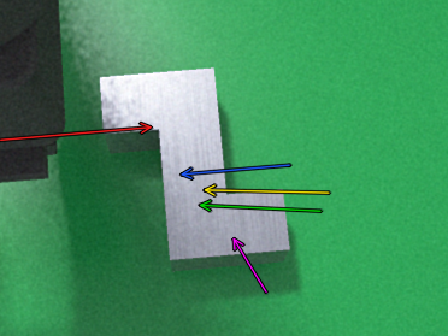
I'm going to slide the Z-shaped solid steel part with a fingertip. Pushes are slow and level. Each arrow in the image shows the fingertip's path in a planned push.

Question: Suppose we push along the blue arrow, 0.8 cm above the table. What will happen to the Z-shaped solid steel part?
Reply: It slides along with almost no turn.

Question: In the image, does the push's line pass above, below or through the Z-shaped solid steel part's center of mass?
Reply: Through it

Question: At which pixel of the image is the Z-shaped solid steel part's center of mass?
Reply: (192, 170)

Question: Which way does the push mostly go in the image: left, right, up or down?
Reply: left

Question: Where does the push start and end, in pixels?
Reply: From (289, 165) to (182, 174)
